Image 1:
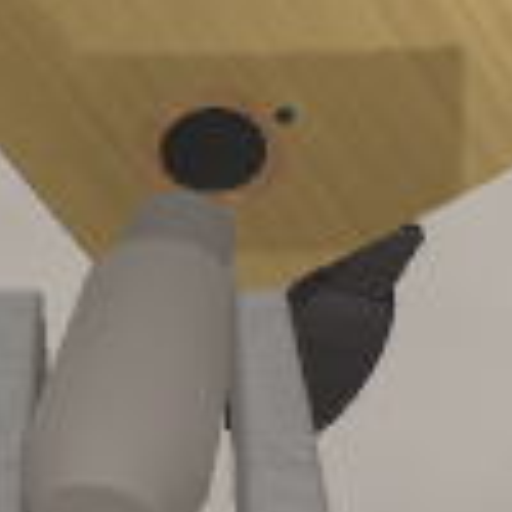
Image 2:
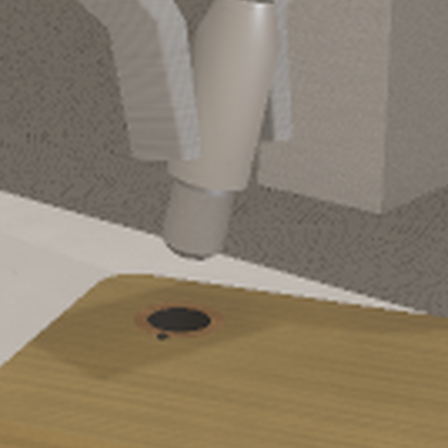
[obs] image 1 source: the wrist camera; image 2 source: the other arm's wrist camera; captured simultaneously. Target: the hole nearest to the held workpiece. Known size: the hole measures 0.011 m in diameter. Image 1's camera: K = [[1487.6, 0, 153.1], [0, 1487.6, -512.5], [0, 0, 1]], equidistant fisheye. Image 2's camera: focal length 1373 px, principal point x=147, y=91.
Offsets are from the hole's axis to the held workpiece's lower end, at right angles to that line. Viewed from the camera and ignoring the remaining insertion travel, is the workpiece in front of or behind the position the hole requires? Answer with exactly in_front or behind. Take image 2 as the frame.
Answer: behind
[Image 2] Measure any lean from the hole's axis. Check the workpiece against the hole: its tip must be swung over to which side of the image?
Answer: Right
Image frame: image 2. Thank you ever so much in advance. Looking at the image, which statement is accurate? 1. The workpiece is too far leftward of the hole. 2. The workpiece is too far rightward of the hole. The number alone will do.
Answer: 2
